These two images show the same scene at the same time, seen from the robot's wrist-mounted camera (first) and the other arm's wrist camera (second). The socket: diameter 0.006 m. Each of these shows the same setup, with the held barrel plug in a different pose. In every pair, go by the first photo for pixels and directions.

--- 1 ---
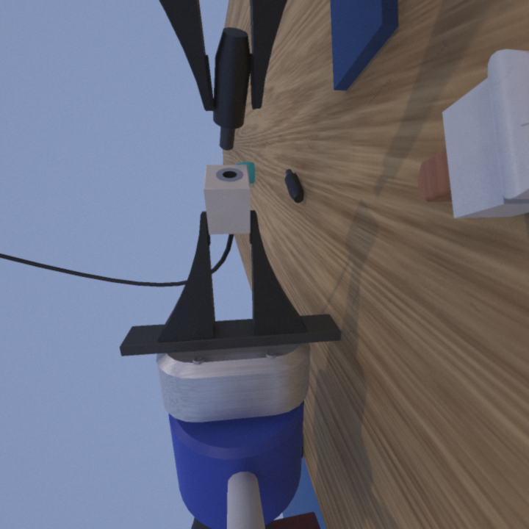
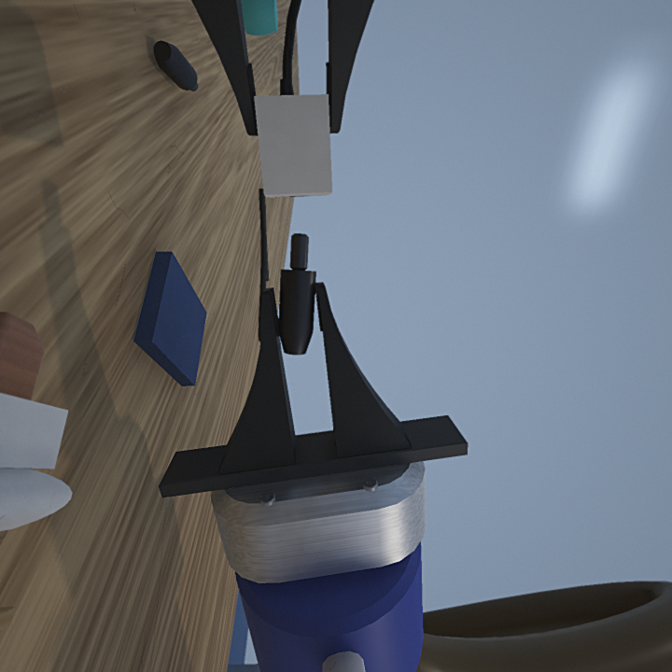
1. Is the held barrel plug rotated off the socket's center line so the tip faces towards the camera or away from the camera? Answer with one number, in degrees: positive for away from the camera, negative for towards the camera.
9

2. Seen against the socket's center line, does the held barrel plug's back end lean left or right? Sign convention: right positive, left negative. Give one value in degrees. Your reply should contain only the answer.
7

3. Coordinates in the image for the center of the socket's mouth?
(229, 174)

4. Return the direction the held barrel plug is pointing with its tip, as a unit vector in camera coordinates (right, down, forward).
[-0.18, 0.58, 0.79]

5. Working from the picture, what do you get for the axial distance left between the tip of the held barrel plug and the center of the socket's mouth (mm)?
10.8 mm

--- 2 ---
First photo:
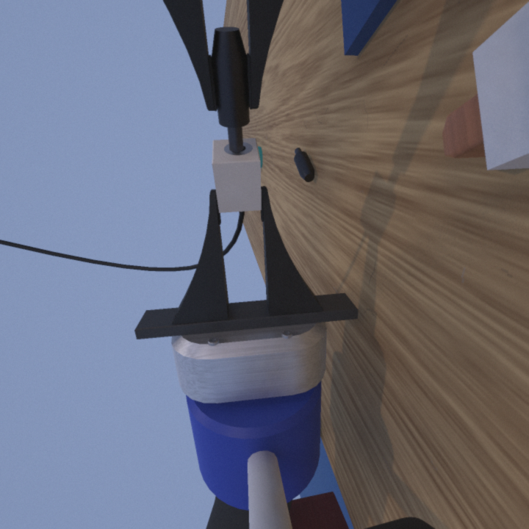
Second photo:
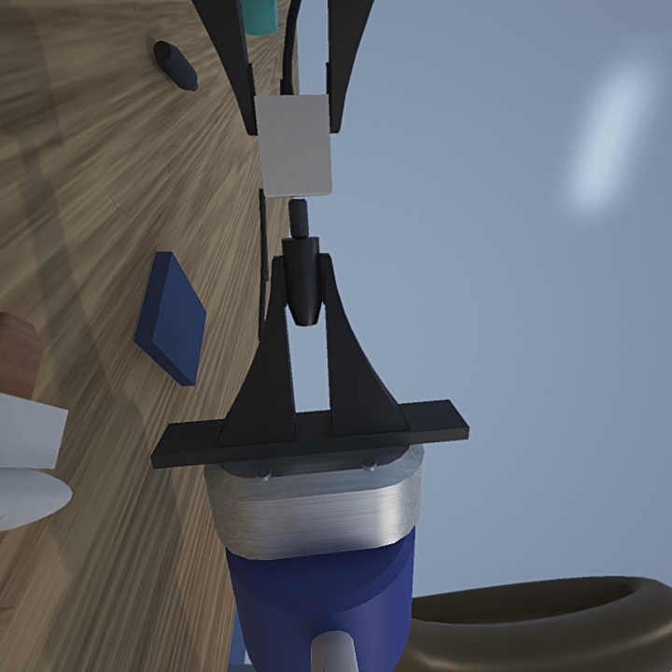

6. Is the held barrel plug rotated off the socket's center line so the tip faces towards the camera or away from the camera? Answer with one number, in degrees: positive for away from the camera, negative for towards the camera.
0

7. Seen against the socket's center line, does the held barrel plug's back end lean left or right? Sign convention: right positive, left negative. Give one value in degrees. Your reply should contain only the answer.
0

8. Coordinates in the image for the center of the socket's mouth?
(238, 148)

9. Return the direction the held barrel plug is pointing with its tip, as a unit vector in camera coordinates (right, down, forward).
[0.01, 0.68, 0.74]

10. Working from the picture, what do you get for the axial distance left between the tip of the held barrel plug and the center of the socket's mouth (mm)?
0.7 mm

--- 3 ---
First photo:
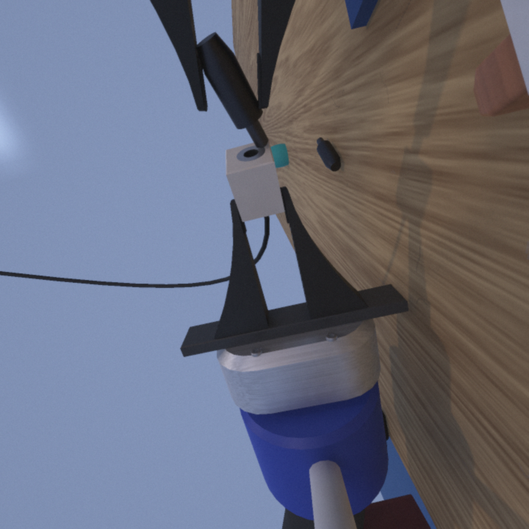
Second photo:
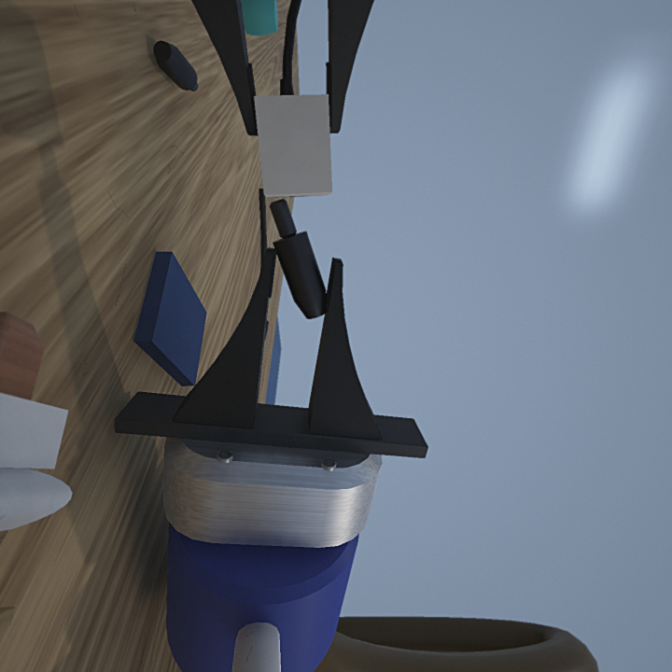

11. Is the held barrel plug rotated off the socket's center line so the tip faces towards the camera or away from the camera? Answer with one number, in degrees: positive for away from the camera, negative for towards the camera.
1

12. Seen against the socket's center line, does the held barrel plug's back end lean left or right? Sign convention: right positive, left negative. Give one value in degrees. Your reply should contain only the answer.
-15

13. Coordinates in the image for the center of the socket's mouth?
(250, 153)

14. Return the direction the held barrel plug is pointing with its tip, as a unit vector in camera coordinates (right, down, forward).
[0.46, 0.56, 0.69]

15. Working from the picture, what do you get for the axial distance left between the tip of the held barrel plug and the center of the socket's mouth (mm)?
1.0 mm
